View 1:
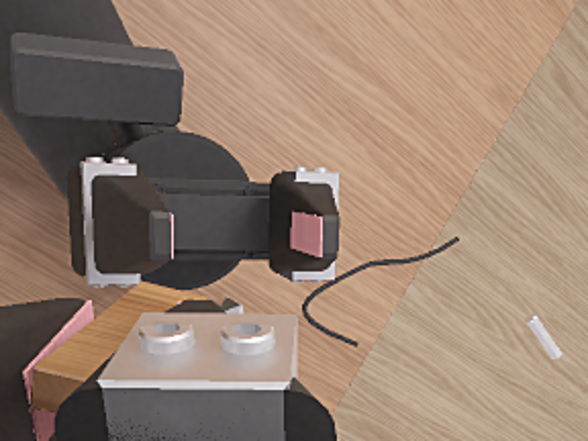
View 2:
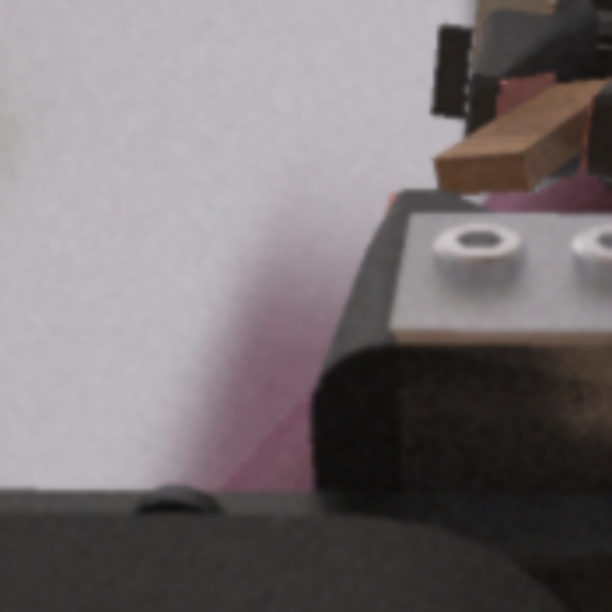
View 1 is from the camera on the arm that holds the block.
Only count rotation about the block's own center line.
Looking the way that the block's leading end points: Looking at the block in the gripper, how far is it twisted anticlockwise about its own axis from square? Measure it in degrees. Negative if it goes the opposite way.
-14
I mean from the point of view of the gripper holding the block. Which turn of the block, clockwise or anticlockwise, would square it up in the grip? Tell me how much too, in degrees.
14 deg anticlockwise
